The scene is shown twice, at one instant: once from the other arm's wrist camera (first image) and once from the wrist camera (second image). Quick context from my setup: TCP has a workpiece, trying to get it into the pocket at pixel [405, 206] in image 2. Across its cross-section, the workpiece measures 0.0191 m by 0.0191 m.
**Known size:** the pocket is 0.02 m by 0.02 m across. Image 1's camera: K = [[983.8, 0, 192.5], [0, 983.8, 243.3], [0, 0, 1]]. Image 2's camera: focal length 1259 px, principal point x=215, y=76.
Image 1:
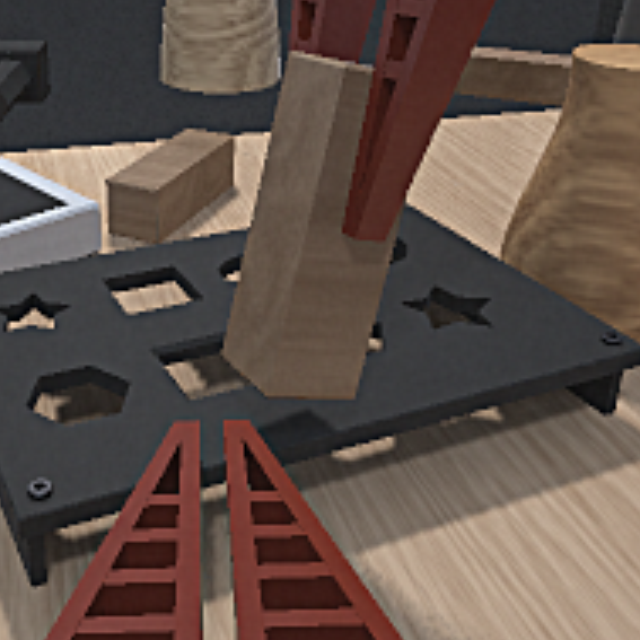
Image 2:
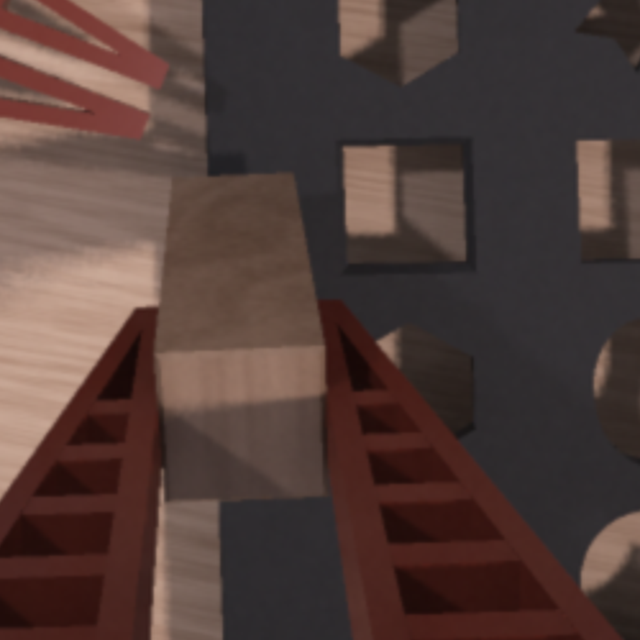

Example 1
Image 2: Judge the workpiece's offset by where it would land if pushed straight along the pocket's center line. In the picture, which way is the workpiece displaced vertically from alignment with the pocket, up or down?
Down

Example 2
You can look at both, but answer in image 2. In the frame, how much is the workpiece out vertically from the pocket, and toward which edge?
3.2 mm, toward the bottom edge

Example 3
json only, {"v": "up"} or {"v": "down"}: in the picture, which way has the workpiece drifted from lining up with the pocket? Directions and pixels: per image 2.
{"v": "down"}

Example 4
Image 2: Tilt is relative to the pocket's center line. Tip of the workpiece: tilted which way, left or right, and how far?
6° to the left

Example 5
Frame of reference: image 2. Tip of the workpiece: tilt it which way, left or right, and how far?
6° to the right

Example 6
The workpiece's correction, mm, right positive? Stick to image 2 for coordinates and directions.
27.4 mm

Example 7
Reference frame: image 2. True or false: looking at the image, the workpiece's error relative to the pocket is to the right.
False

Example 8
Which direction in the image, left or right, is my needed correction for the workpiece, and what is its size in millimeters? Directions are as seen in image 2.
Right, 27.4 mm

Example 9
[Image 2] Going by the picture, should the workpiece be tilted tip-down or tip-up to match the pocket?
tip-down
